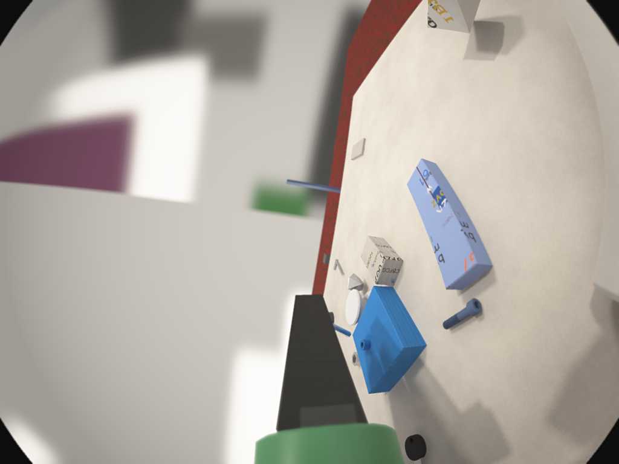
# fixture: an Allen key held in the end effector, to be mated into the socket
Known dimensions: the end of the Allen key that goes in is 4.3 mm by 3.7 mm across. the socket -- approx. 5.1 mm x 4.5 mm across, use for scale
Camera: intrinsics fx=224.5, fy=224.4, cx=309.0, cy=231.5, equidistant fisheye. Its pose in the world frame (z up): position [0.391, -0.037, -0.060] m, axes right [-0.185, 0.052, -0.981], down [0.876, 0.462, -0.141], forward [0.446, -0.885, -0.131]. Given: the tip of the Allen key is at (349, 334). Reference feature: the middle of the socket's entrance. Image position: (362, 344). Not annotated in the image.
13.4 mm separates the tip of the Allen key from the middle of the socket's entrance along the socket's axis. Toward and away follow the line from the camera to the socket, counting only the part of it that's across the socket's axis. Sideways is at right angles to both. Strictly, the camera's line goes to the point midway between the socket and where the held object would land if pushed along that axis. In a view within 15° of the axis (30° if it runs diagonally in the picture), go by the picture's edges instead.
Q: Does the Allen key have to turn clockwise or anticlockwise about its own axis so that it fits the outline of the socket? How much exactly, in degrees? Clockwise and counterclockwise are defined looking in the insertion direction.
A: Can't tell exactly from this view: probably between 10° clockwise and 68° anticlockwise. I'd look again from closer, or from another side.

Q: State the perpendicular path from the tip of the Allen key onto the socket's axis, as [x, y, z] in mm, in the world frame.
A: [10.5, 1.8, 0.0]

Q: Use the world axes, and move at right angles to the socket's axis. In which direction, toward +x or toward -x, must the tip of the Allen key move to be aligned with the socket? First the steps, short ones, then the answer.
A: Move toward the bottom of the picture ≈ 7.6 mm, along [0.59, 0.81, 0.00]
Move away from the viewer ≈ 7.5 mm, along [0.81, -0.59, 0.00]
x: 7.6 × 0.59 + 7.5 × 0.81 = 10.6 mm
So: +x

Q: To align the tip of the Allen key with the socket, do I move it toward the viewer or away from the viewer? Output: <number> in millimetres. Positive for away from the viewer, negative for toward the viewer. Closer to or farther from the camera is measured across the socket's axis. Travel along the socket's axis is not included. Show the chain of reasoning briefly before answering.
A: Tip at (349, 334), socket at (362, 344)
Gap along the axis ≈ 13.4 mm
Pushed straight in, it lands at (366, 334)
Its miss has a component of 4.1 px toward the viewer
Scale that way ≈ 0.55 px/mm
Offset = 4.1 / 0.55 = 7.5 mm
So: 7.5

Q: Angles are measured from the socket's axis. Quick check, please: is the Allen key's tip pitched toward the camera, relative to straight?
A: No

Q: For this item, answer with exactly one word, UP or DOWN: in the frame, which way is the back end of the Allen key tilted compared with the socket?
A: UP

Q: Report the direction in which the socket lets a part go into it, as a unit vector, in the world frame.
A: [0.00, 0.00, -1.00]

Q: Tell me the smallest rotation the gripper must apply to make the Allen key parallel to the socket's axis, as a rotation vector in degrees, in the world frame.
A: [1, 31, 0]

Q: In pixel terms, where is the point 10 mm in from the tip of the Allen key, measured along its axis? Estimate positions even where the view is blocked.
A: (339, 330)

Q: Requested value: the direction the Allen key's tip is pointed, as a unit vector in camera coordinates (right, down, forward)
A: [0.74, 0.57, 0.36]
